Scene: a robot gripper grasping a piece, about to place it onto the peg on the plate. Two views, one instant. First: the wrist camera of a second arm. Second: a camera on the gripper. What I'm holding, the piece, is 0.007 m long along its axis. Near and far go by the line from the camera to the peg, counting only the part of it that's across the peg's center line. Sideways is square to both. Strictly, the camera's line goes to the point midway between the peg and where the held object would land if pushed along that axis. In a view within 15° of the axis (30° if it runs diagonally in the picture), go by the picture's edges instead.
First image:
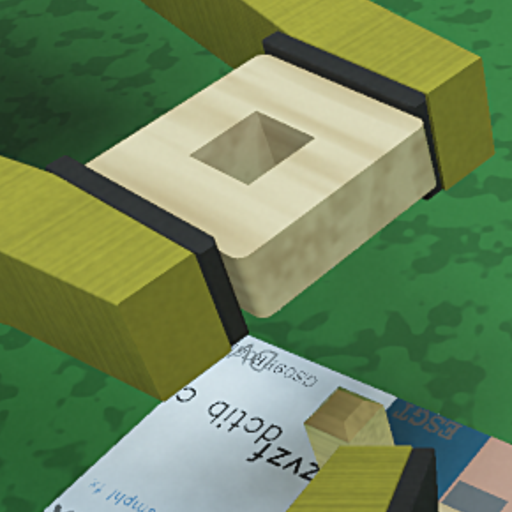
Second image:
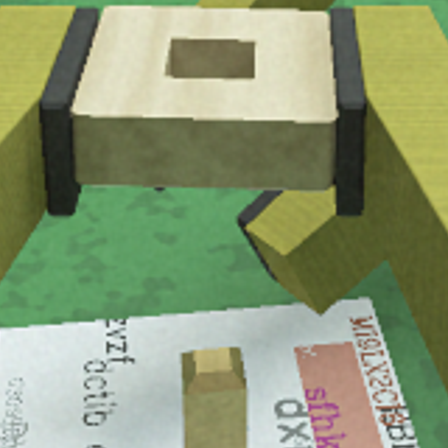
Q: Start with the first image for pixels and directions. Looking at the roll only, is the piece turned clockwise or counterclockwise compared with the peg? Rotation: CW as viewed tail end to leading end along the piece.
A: Clockwise
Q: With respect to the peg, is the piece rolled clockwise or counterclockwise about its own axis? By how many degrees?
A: 8° clockwise
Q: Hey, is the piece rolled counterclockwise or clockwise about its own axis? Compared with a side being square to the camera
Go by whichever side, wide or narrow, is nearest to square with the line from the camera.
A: Counterclockwise
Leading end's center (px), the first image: (274, 208)
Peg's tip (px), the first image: (341, 405)
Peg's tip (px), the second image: (212, 359)
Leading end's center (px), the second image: (210, 125)
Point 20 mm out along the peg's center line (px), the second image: (208, 193)
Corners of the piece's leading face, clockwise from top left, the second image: (106, 67), (325, 73), (333, 193), (72, 186)
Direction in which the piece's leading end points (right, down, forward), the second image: [-0.03, 0.92, 0.38]
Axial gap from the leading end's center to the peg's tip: 27.7 mm
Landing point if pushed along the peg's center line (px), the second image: (216, 362)
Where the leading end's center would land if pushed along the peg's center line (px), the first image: (336, 405)
